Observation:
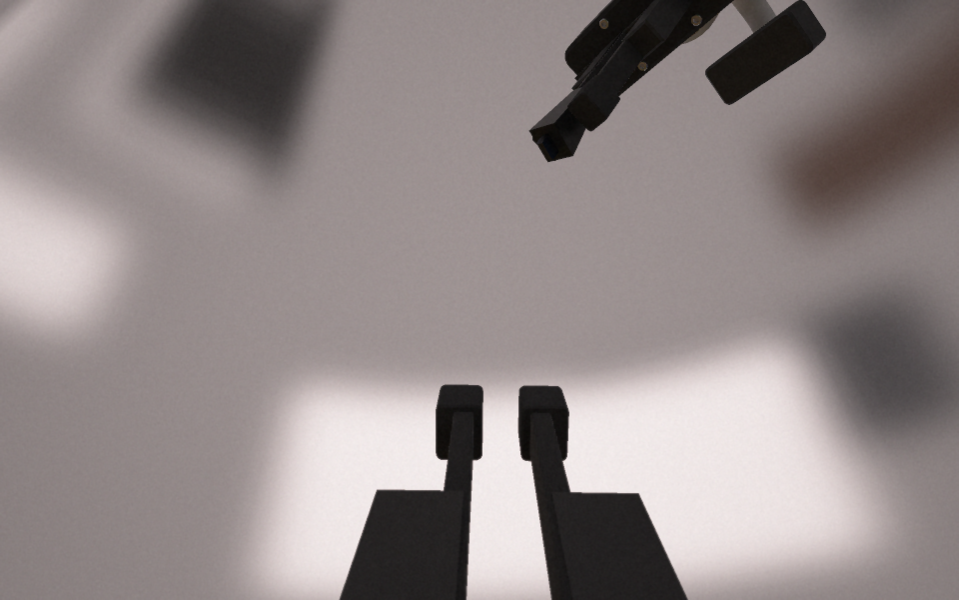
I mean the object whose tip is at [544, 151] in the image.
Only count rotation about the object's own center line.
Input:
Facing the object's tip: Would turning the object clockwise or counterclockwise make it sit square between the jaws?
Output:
Counterclockwise
